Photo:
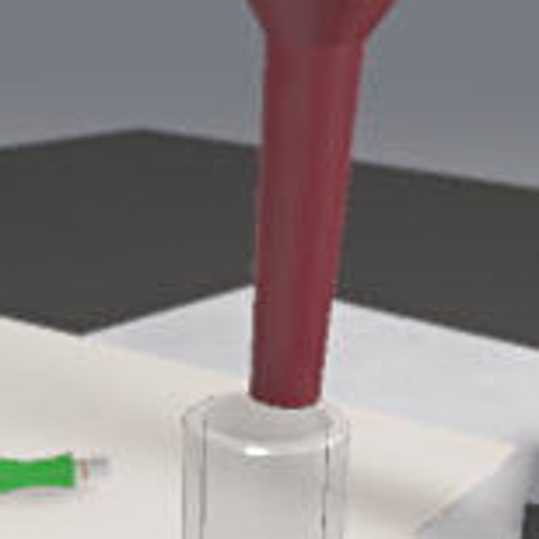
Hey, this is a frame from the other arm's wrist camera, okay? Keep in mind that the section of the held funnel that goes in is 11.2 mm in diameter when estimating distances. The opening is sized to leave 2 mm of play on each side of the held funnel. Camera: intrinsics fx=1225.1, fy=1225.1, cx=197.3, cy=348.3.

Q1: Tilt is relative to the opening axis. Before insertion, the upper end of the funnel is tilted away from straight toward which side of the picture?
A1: Right

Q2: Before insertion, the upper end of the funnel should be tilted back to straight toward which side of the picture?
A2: Left

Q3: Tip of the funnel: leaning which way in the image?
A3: Left

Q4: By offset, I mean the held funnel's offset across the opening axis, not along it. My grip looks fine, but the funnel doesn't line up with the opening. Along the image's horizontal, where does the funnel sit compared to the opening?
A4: To the right of it.

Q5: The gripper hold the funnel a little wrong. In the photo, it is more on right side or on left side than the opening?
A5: Right side

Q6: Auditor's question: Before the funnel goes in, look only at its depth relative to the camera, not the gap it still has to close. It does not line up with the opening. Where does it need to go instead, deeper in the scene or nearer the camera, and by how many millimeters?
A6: Nearer the camera, 6.4 mm
